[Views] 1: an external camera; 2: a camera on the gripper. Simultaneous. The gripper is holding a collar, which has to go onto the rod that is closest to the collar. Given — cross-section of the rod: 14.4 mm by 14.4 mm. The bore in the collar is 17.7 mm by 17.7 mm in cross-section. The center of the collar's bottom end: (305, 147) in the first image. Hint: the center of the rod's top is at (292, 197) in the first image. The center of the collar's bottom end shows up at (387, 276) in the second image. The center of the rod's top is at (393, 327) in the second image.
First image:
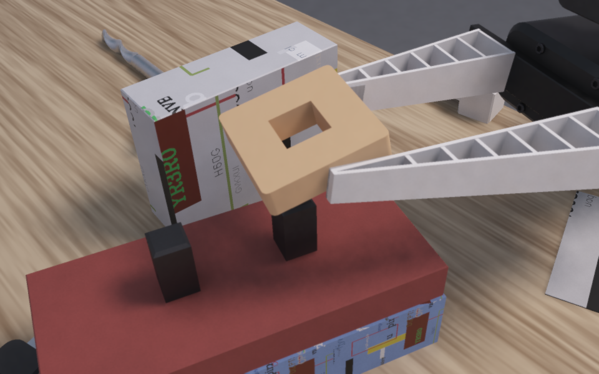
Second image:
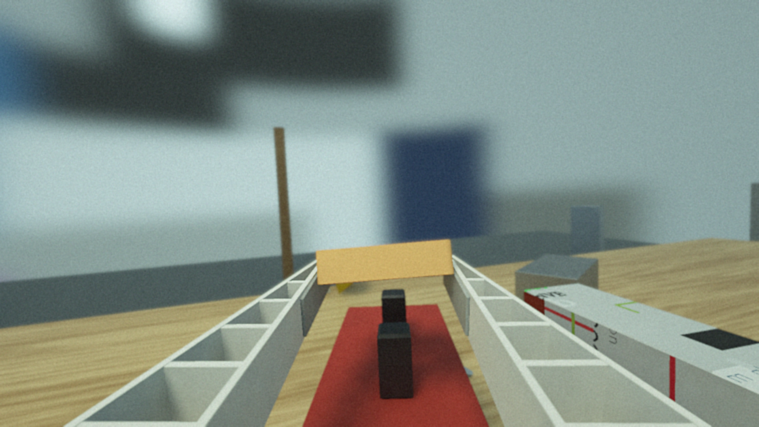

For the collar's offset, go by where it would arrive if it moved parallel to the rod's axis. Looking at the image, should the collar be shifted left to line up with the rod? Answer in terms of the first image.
Yes

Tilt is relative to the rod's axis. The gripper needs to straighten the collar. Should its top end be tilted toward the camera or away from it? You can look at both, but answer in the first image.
away

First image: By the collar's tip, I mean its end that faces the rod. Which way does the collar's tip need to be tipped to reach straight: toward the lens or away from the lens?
Toward the lens, by 7°.

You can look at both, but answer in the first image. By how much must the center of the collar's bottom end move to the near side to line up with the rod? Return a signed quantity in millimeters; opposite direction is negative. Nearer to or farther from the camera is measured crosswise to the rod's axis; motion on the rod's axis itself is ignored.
+1

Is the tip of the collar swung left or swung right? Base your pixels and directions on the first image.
It's swung right.

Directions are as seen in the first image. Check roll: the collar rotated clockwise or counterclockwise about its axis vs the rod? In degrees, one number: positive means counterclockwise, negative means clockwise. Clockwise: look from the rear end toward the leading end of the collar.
0
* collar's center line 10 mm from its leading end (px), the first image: (300, 128)
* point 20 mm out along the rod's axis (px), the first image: (290, 158)
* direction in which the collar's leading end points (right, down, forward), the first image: [0.21, 0.64, 0.74]
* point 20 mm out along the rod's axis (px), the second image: (391, 283)
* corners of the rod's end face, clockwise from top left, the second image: (381, 322), (406, 322), (407, 333), (380, 334)
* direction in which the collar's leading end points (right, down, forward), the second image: [0.08, 0.98, -0.15]
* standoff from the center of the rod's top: 25 mm
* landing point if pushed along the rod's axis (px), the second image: (389, 333)
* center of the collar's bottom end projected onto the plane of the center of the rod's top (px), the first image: (307, 195)

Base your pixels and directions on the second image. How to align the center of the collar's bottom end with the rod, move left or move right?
right

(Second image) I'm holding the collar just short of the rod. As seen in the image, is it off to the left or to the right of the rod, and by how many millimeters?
To the left, 2 mm

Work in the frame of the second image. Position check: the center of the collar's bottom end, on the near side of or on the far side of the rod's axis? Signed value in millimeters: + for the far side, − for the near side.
-6
